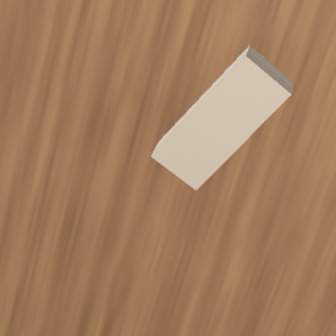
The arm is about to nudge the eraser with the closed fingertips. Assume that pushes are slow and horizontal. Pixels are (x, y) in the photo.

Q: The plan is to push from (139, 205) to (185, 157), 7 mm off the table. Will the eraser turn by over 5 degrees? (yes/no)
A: no
